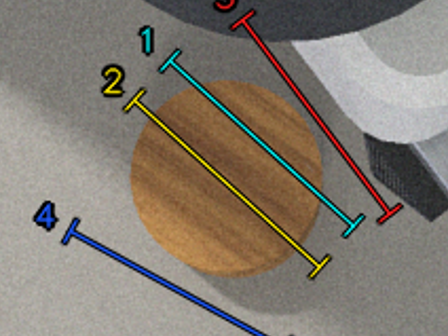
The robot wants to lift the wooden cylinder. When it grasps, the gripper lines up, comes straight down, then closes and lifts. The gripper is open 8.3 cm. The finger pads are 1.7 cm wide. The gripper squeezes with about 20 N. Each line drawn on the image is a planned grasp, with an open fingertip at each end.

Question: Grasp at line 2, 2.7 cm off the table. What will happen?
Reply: It's held firmly, and lifts cleanly.
